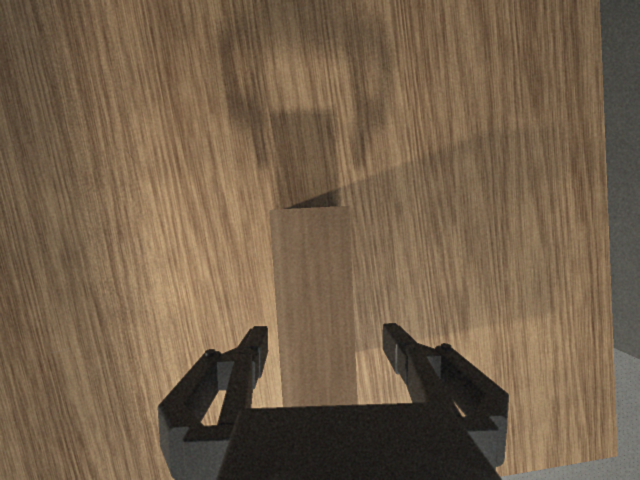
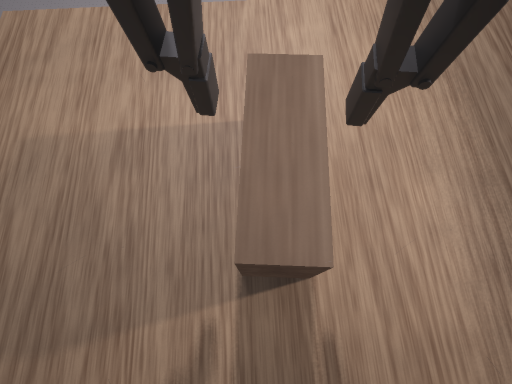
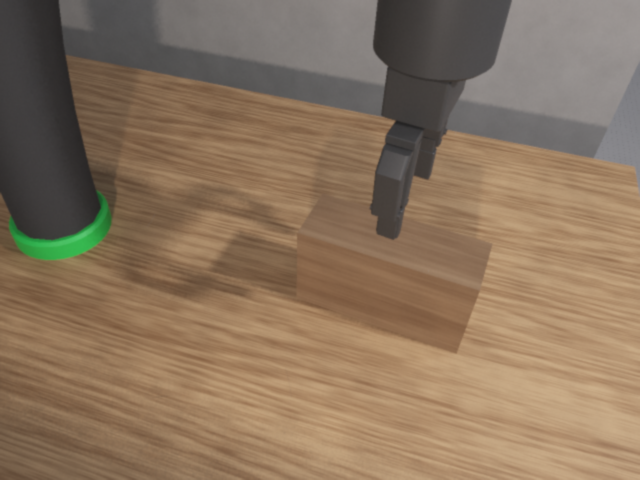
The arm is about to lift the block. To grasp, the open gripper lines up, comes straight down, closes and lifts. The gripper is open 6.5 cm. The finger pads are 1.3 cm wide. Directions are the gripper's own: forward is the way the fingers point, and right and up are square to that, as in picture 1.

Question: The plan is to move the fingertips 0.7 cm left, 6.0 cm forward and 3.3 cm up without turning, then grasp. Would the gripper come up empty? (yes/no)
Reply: no
